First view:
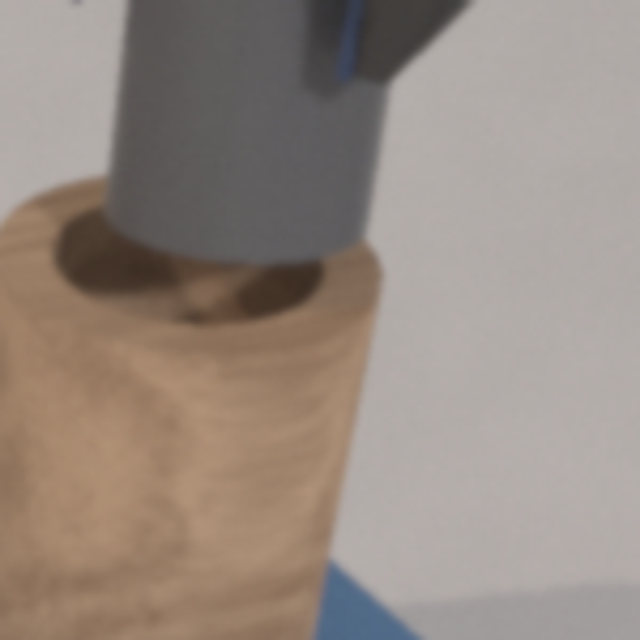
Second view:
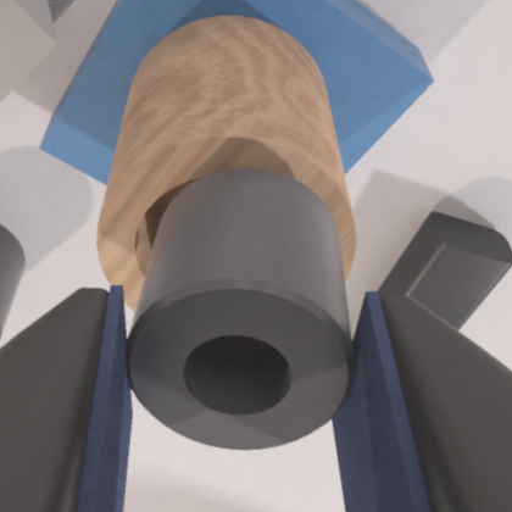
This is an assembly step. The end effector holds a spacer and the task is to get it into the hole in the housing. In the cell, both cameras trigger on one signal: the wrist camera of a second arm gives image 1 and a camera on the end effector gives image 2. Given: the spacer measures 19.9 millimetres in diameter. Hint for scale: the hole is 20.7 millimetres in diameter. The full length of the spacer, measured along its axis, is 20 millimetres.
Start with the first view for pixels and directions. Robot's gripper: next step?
Tilt the spacer's back end 7° to the near side, pivoting on its leading end. Move the spacer 3 mm left and 2 mm to the near side. Then slide it straight in.
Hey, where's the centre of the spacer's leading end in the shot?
(235, 216)
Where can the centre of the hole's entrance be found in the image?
(186, 259)
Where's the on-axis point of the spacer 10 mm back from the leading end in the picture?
(253, 81)
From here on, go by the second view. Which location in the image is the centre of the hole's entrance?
(225, 252)
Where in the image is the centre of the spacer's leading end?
(247, 251)
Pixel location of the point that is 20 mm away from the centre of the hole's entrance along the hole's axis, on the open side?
(223, 386)
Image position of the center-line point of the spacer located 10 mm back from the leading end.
(242, 307)
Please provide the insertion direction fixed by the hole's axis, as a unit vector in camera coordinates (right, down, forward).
[0.04, -0.68, 0.73]
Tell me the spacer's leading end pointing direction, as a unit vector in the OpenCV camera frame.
[0.10, -0.60, 0.79]
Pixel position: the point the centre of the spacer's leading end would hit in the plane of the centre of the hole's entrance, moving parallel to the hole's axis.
(246, 234)
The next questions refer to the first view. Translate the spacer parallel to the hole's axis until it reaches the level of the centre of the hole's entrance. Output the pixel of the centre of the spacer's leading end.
(229, 254)
